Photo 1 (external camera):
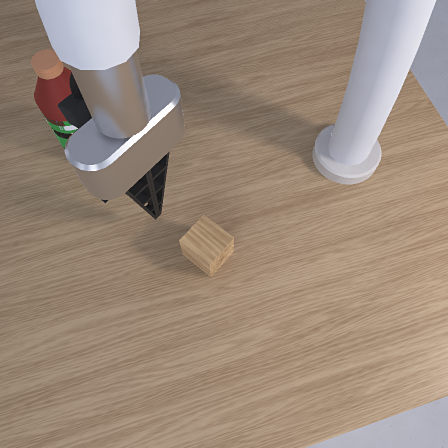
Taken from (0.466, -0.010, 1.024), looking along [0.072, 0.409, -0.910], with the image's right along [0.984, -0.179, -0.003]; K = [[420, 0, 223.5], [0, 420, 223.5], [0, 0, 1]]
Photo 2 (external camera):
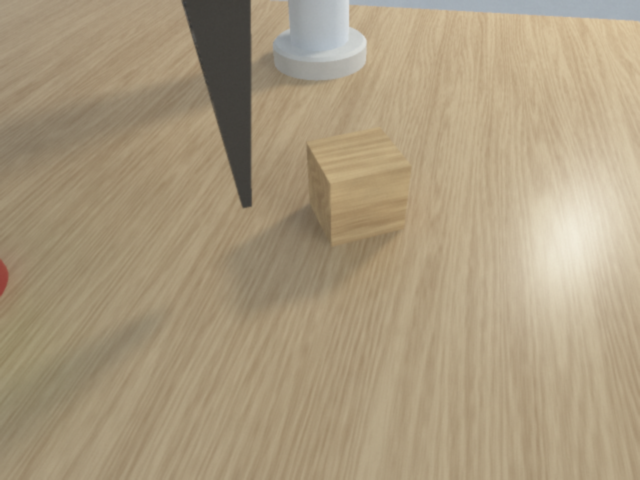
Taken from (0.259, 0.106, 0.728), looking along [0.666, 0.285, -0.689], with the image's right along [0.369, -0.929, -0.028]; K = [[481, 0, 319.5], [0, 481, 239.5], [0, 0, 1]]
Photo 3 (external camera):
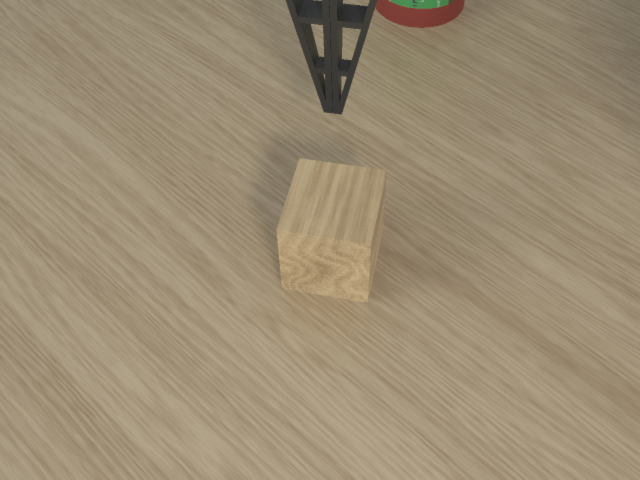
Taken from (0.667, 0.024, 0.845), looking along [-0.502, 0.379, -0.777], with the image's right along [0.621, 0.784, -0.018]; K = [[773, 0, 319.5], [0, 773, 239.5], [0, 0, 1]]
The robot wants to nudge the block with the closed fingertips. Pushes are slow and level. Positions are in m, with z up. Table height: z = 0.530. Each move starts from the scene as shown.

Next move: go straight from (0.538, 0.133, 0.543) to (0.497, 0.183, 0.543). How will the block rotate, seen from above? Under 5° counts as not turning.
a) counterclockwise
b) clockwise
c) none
a

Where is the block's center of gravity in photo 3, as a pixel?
(333, 230)

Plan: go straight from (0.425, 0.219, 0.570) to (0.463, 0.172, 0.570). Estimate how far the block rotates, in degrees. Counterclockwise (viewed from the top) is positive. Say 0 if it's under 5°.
15

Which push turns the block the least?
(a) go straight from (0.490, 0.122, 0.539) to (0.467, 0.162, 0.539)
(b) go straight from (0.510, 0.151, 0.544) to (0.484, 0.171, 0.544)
(b)

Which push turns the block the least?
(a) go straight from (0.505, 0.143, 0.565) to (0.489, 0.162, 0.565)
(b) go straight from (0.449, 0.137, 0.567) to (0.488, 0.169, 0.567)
(a)

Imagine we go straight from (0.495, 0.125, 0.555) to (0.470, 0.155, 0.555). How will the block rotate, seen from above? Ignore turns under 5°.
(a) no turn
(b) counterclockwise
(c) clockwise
c

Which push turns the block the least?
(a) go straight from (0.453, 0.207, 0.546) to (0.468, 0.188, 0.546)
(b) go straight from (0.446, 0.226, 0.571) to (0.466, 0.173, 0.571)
(a)
